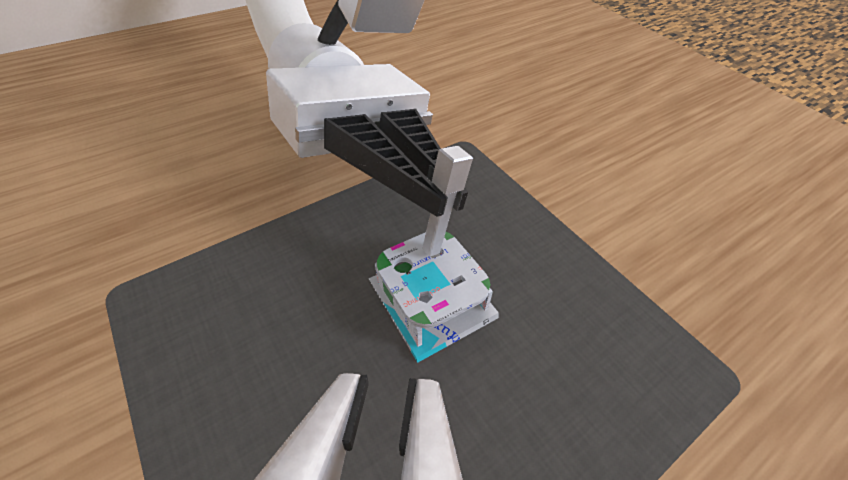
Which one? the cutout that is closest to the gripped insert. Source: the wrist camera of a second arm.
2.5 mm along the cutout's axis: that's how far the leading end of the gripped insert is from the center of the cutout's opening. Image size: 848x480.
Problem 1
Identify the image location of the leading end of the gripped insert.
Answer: (431, 250)
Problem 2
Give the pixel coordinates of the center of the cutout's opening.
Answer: (434, 250)
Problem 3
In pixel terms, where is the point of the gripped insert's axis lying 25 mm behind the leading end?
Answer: (438, 222)
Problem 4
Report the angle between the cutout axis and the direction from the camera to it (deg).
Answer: 40.0
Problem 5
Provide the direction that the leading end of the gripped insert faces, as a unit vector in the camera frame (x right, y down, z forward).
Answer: [-0.17, 0.73, 0.67]
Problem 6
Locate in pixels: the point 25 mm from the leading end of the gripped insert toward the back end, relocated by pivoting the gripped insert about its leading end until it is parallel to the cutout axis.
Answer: (431, 225)
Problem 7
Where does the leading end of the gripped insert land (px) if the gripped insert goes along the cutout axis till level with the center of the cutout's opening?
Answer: (430, 252)
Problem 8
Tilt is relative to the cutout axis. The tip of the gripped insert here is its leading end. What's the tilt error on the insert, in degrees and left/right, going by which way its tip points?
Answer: 9.3° left
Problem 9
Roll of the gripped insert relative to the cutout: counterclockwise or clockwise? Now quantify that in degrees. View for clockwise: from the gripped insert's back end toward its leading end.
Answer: 3.1 deg counterclockwise
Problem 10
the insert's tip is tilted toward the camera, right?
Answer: yes
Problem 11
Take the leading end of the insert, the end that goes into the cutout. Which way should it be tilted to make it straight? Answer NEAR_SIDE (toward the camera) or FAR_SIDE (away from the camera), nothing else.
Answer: FAR_SIDE
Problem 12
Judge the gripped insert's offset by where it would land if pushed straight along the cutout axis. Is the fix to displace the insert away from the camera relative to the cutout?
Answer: Yes
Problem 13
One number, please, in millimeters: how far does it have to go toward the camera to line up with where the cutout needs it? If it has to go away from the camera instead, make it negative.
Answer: -2 mm
